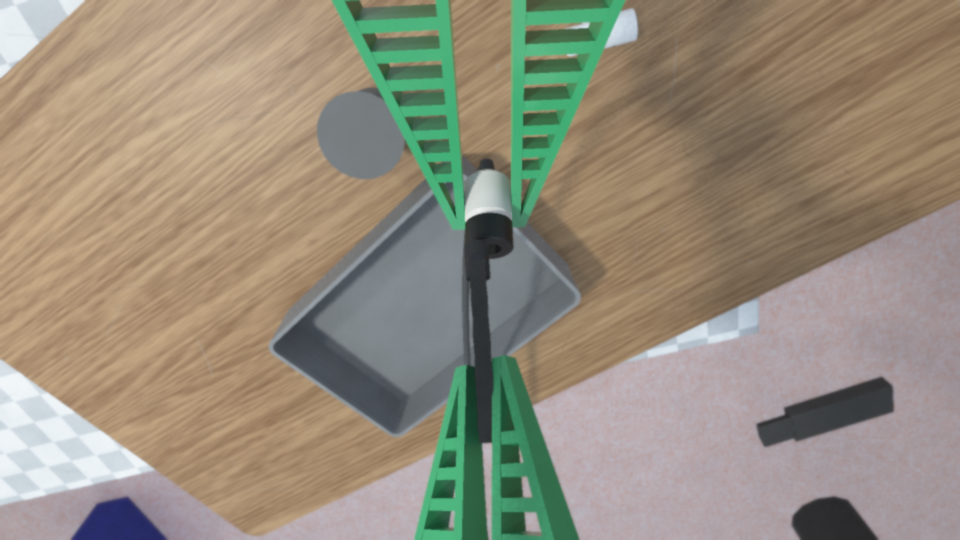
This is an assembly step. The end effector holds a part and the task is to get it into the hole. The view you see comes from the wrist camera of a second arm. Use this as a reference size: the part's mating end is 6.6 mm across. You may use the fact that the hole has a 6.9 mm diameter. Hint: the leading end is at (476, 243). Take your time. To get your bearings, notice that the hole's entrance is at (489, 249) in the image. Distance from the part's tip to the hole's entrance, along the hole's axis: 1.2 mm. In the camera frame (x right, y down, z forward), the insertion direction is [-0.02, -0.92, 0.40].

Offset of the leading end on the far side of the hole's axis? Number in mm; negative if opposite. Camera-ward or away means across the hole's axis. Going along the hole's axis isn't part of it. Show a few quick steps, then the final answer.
Leading end at (476, 243), hole at (489, 249)
Gap along the axis ≈ 1.2 mm
Pushed straight in, it lands at (476, 239)
Its miss has a component of 10.1 px towards the camera
Scale that way ≈ 1.63 px/mm
Offset = 10.1 / 1.63 = 6.2 mm
Answer: -6.2
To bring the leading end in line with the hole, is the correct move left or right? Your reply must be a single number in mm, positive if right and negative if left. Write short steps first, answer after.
Leading end at (476, 243), hole at (489, 249)
Gap along the axis ≈ 1.2 mm
Pushed straight in, it lands at (476, 239)
Its miss has a component of 13.3 px left
Scale that way ≈ 3.58 px/mm
Offset = 13.3 / 3.58 = 3.7 mm
Answer: 3.7
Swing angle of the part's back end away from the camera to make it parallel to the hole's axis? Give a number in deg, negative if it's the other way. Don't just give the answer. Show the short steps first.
If it were straight, the part would be seen about 63° from end-on
It's seen about 68° from end-on
Its back end leans 68 - 63 = 5° away from the camera, so its leading end points towards the camera
Answer: -5
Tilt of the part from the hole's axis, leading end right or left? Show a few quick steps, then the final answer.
Leading end at (476, 243)
50 mm back along its center line: (488, 436)
If it were straight, that would be at (480, 435)
The difference has a component of 7.6 px right
At about 4.23 px/mm, that's 7.6 / 4.23 = 1.8 mm
Its back end leans asin(1.8 / 50) = 2° that way, so its leading end points left
Answer: Left
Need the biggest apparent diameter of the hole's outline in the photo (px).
24
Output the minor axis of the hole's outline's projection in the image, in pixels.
11
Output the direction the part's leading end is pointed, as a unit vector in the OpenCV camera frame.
[-0.06, -0.95, 0.32]
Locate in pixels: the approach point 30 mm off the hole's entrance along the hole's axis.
(493, 352)
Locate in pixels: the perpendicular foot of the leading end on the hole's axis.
(489, 253)
